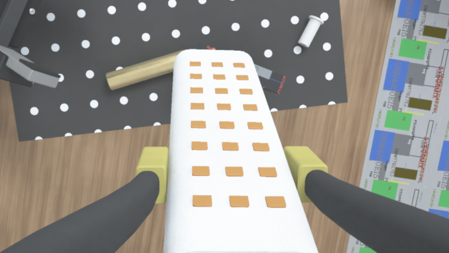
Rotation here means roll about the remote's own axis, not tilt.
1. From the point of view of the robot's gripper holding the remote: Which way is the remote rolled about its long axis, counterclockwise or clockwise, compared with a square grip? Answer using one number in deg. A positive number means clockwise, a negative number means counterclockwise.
2
